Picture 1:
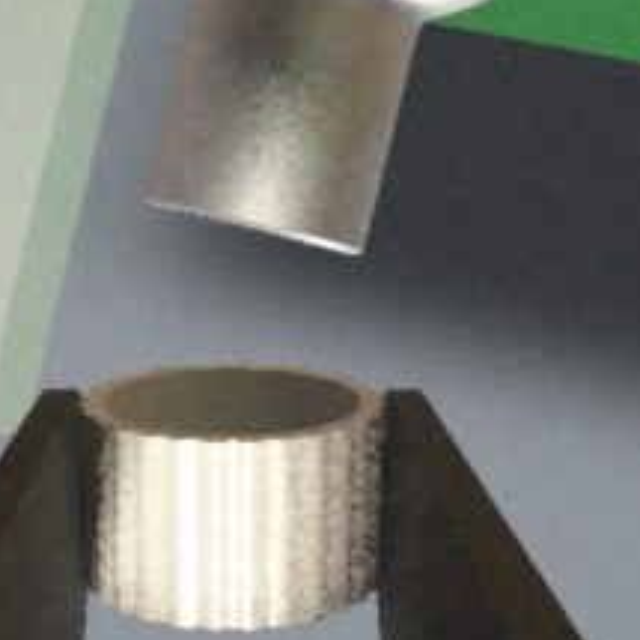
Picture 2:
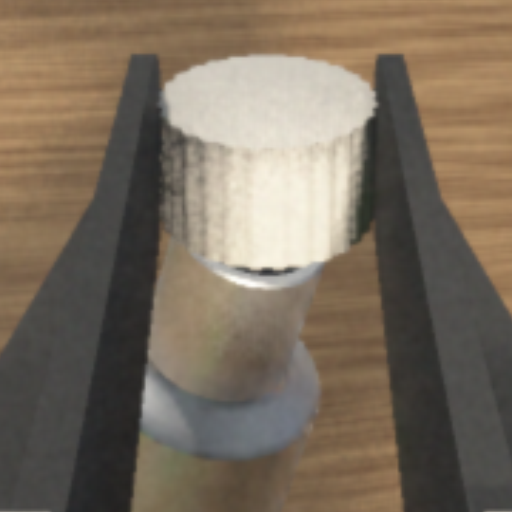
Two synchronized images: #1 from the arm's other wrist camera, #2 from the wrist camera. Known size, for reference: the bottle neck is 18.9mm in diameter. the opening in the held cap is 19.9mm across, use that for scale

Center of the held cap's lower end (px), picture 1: [232, 399]
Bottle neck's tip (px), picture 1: [252, 228]
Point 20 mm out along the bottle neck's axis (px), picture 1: [194, 460]
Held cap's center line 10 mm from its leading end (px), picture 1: [232, 524]
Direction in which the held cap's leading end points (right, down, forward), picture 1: [0.00, -0.98, -0.21]
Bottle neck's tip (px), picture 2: [253, 231]
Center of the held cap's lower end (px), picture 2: [267, 212]
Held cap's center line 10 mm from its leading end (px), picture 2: [267, 131]
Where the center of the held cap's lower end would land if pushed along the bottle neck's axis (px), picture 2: [239, 300]
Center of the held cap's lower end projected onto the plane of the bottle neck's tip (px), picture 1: [274, 231]

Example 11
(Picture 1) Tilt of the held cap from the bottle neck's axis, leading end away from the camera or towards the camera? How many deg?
Towards, 10°

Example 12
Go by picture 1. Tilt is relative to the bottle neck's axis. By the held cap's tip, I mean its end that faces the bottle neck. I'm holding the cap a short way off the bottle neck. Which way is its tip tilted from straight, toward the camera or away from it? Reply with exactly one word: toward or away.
toward

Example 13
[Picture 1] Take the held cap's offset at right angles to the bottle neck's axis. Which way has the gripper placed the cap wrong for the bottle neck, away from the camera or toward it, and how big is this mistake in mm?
Toward the camera, 12.5 mm.

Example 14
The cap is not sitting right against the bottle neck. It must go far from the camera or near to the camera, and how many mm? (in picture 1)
Far from the camera, by 12.5 mm.

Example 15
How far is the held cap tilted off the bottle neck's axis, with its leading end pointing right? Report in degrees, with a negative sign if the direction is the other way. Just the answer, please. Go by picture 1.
-14

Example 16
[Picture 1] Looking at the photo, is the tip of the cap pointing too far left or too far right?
It's pointing too far left.

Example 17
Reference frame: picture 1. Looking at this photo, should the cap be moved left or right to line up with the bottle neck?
It should be moved left.

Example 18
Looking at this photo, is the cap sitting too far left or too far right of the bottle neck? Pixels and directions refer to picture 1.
It's sitting too far right.

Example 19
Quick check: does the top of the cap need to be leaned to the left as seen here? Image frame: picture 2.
No.

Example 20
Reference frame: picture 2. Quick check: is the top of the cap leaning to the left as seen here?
Yes.
